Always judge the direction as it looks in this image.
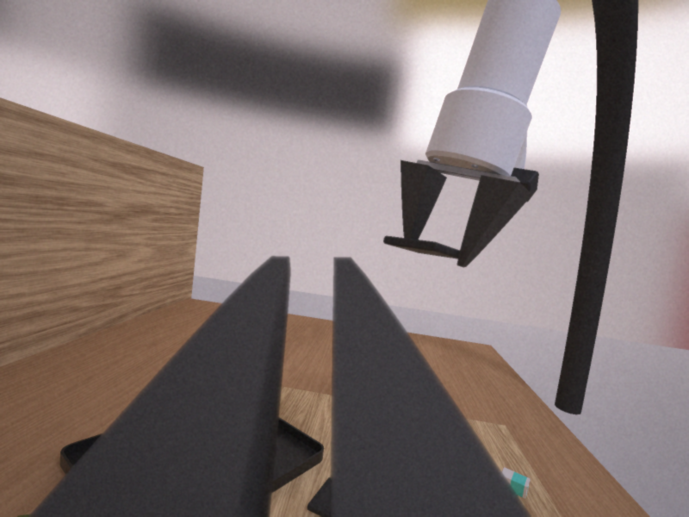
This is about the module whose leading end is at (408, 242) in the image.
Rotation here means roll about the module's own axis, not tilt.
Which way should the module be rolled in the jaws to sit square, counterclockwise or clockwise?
Clockwise
